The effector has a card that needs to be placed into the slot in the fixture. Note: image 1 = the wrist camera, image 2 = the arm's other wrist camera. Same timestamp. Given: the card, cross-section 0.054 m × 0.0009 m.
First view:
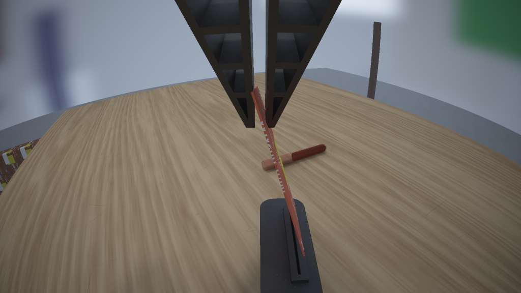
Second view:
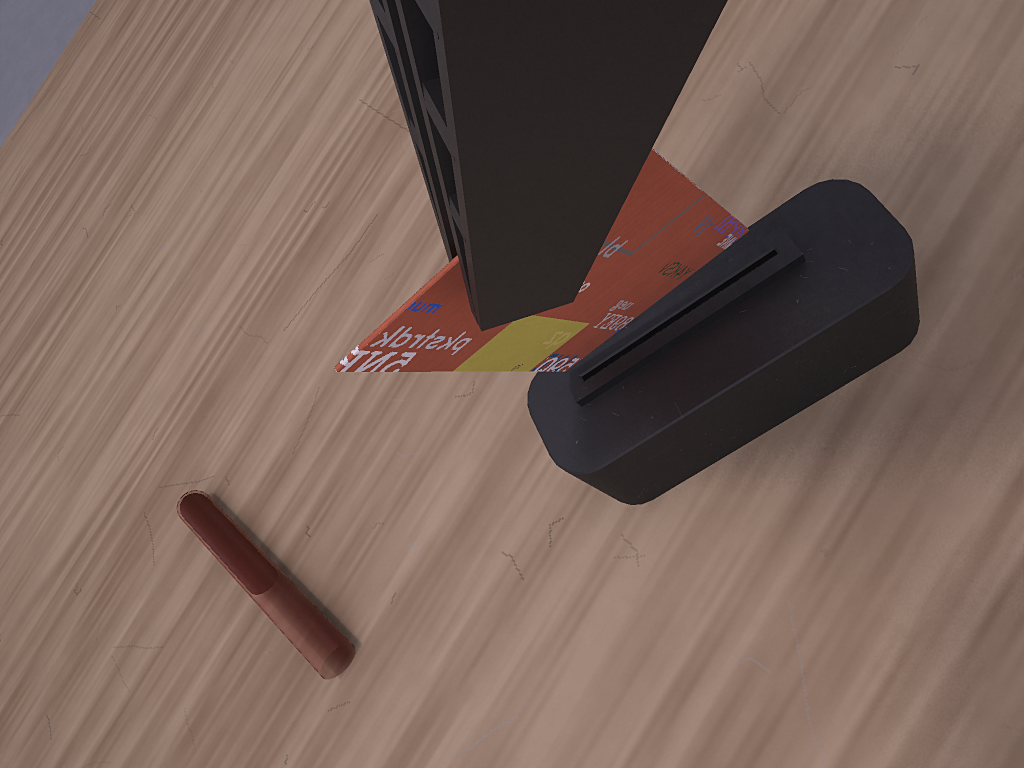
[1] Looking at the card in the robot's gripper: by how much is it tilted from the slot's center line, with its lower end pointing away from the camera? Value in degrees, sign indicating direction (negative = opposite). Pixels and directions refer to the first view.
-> -6
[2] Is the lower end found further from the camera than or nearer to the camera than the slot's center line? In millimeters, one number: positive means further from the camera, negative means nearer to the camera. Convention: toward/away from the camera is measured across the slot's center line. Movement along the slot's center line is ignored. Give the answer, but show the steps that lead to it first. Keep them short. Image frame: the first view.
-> The first view: lower end at (298, 226), slot at (294, 238)
The second view: lower end at (651, 303), slot at (675, 316)
Let g be the gap along the axis, d the offset away from the first view's camera, and s the offset to the right in the first view
s ≈ 1.6 mm
In the first view it looks 7.3 mm out along the axis: 0.66 g + 0.76 d - 0.01 s = 7.3
In the second view it looks -2.6 mm across the axis (right is positive): -0.96 d + 0.27 s = -2.6
Solving: g = 7.4 mm, d = 3.2 mm
So: 3.2
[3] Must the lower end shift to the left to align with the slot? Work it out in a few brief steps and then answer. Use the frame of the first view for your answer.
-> Lower end at (298, 226), slot at (294, 238)
Gap along the axis ≈ 7.5 mm
Pushed straight in, it lands at (297, 234)
Its miss has a component of 2.6 px to the right
Scale that way ≈ 1.57 px/mm
Offset = 2.6 / 1.57 = 1.7 mm
So: yes
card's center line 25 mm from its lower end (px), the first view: (288, 193)
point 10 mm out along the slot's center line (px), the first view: (295, 227)
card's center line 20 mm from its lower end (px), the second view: (622, 296)
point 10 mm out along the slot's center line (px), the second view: (662, 299)
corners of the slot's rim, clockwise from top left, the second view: (584, 374), (770, 250), (773, 254), (586, 378)
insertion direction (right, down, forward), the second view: [0.47, 0.32, 0.82]
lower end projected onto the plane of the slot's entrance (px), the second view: (661, 316)
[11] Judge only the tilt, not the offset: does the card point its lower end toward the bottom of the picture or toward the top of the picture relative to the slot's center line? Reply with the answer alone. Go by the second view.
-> up
